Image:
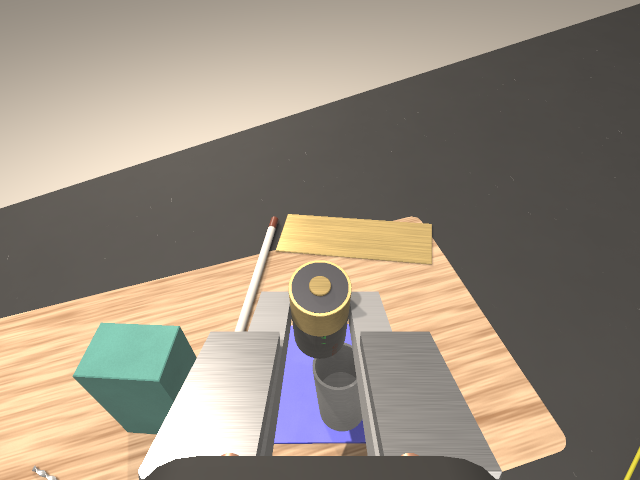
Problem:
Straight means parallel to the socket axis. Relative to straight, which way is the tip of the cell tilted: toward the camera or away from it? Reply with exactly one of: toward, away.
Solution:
away

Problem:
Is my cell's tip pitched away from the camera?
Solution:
Yes.

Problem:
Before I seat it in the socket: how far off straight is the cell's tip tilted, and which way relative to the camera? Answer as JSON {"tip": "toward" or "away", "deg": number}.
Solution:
{"tip": "away", "deg": 11}

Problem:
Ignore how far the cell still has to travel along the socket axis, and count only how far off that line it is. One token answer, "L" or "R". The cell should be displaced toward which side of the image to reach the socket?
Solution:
R

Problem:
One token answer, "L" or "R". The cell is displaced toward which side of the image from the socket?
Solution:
L

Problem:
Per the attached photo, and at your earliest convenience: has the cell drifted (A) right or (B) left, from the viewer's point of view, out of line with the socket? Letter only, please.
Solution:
B

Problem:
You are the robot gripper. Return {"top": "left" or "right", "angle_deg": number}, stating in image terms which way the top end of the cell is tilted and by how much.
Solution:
{"top": "right", "angle_deg": 3}

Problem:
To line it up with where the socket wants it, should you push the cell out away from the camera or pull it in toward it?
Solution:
Push out

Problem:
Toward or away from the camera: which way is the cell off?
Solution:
Toward the camera
